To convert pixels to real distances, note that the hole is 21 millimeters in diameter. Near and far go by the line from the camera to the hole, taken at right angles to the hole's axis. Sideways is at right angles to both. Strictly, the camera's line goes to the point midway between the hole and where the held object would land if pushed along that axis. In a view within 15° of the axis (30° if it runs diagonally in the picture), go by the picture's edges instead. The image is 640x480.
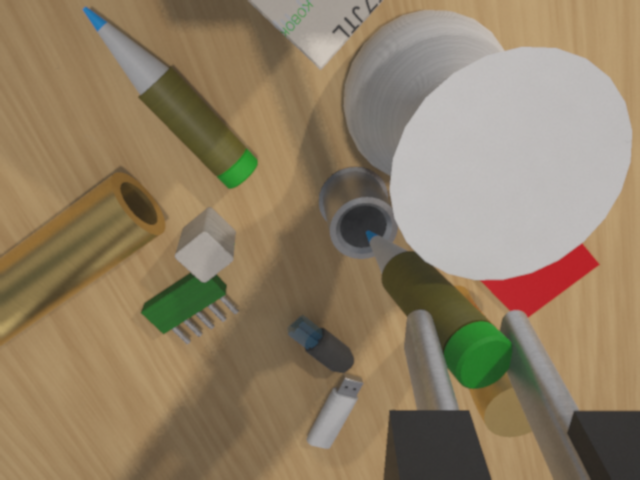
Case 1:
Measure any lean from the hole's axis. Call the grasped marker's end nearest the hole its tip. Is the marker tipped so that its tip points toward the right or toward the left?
Its tip points toward the left.
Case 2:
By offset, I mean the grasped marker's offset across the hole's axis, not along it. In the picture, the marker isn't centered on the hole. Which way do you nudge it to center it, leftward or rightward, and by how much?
Leftward, 1 mm
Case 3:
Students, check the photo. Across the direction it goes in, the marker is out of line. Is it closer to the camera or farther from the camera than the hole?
Closer
